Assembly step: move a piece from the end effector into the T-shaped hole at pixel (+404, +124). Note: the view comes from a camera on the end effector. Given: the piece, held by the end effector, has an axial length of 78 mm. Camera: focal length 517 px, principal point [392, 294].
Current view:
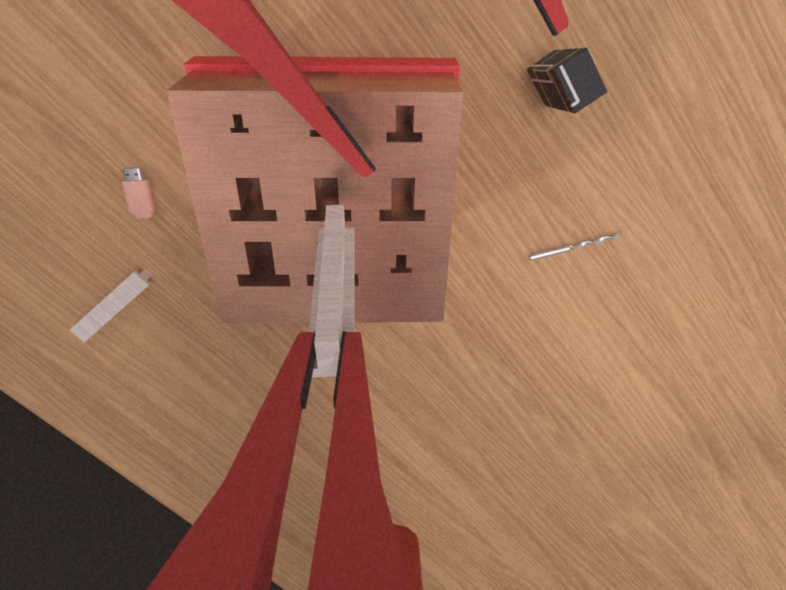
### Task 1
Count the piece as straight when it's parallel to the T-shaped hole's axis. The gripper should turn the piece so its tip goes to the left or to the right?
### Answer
So the tip goes to the right.
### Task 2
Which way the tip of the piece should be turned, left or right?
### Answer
It should be turned to the right.
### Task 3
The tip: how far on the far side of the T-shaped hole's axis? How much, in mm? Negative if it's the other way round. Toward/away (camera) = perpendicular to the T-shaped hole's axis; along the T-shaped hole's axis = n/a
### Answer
+34
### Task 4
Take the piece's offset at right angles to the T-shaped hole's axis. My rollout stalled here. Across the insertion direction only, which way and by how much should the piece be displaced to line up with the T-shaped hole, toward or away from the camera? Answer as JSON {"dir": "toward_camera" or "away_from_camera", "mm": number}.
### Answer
{"dir": "toward_camera", "mm": 34}
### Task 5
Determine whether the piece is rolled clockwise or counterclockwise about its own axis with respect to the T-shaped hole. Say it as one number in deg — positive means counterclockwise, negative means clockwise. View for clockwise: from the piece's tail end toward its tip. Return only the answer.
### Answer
+1
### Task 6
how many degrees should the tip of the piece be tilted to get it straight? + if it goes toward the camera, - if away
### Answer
-4°
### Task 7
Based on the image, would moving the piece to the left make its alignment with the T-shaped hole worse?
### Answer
Yes
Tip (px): [336, 220]
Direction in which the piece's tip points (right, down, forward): [-0.06, -0.64, 0.77]
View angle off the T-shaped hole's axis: 18 degrees
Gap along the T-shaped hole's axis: 19 mm
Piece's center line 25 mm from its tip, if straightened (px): [331, 252]
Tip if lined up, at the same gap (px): [407, 140]
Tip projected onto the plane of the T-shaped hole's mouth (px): [338, 200]
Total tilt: 4 degrees
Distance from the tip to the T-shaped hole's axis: 43 mm
